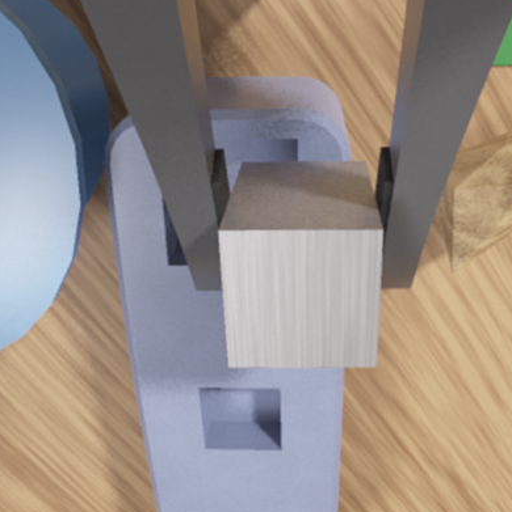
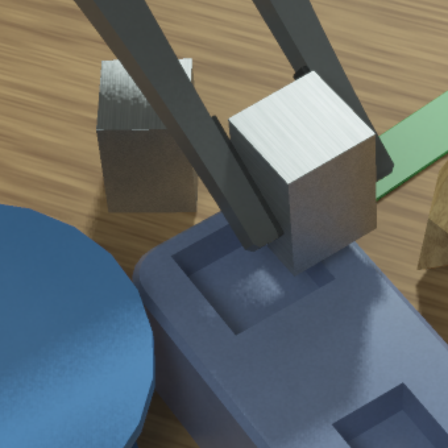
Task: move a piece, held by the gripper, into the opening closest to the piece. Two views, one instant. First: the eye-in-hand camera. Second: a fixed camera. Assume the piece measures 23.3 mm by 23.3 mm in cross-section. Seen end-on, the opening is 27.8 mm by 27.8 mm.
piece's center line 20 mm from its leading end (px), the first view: (302, 262)
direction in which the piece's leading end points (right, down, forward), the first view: [0.00, -0.47, 0.88]
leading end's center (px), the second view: (306, 220)

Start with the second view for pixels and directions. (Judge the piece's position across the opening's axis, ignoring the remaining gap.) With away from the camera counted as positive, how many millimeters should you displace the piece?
-7.8 mm

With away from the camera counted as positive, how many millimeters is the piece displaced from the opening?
7.8 mm

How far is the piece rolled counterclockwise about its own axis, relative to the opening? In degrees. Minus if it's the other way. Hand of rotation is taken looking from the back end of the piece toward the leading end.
+0.7

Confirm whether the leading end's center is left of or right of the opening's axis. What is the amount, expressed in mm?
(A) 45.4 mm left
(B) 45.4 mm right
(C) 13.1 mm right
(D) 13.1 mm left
C

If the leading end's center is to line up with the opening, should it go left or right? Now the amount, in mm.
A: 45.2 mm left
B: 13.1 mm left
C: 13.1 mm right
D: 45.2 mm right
B
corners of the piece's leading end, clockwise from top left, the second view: (237, 212), (318, 166), (376, 228), (294, 276)
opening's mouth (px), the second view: (252, 267)
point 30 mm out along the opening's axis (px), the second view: (247, 188)
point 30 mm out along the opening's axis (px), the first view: (210, 269)
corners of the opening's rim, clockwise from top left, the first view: (157, 140), (298, 138), (298, 266), (168, 266)
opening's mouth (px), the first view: (229, 204)

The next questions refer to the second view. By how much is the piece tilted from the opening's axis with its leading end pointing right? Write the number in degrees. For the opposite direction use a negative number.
+0.8
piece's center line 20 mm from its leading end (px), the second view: (303, 166)
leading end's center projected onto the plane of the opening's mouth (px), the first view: (304, 206)
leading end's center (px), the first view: (304, 218)
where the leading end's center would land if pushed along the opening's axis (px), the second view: (307, 237)
